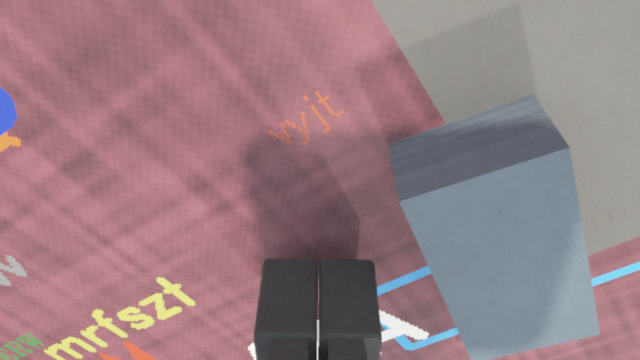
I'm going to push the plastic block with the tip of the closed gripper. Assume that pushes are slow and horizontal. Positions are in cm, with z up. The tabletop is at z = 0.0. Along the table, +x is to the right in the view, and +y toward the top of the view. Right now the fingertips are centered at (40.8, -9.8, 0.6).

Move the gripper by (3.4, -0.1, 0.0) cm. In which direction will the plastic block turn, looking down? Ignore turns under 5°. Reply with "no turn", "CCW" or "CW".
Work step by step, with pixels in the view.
The push goes from (318, 287) to (490, 292).
In the view, it goes mostly right.
The center of mass is at (499, 243). Projected to the push's height, it's at (496, 236).
The push's line passes below the center of mass.
Pushing right, below the center of mass, turns it counterclockwise.
Answer: CCW

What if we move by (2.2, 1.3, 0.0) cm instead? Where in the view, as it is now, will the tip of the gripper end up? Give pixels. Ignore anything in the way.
(443, 241)

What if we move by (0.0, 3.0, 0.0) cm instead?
(318, 164)
